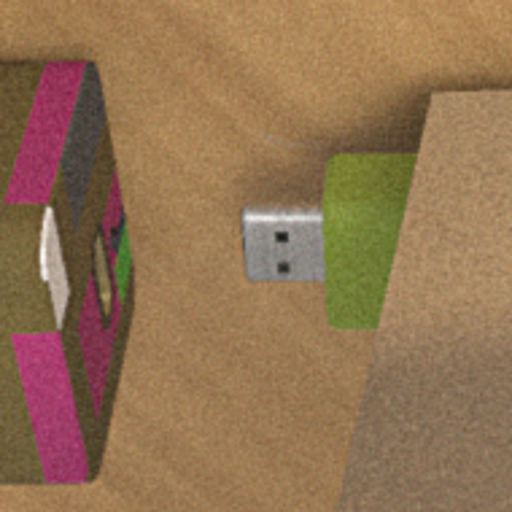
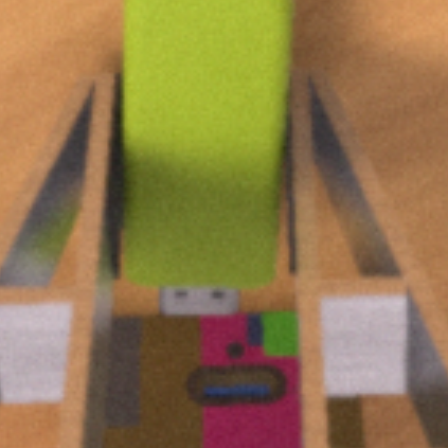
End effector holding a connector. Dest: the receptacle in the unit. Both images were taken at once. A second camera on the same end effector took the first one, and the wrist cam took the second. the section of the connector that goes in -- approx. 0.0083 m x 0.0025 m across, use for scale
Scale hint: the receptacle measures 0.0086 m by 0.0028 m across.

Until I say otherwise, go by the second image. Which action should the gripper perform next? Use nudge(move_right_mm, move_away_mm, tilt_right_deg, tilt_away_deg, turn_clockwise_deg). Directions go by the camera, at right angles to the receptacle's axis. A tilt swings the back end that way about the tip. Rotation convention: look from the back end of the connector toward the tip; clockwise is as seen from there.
nudge(4.0, -0.1, -2, 0, -2)

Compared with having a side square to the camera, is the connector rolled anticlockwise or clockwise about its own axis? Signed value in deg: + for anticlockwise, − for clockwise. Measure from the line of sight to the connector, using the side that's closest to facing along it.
+0.5
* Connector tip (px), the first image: (244, 241)
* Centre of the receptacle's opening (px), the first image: (102, 276)
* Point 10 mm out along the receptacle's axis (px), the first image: (220, 275)
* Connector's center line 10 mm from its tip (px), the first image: (364, 241)
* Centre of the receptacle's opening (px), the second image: (236, 384)
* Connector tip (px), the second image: (198, 306)
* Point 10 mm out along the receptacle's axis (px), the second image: (237, 322)
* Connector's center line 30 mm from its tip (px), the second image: (205, 89)
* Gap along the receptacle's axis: 12.4 mm
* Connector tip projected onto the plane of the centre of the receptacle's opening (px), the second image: (199, 384)
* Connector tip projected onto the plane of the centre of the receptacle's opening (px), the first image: (96, 242)
